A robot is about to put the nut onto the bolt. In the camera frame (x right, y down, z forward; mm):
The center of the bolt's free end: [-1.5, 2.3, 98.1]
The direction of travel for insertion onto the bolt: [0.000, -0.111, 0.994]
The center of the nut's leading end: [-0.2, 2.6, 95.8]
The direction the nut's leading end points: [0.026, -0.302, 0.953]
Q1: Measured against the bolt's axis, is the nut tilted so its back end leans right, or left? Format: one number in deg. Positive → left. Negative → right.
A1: 1
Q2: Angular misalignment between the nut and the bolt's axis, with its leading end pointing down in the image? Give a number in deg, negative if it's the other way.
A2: -11
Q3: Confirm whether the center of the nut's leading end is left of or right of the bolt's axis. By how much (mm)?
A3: 1 mm right
